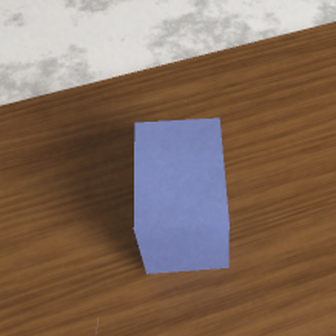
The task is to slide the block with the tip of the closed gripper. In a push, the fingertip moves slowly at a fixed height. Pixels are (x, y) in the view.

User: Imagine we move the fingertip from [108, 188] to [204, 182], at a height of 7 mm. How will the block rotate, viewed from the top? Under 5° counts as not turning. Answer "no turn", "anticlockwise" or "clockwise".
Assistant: clockwise
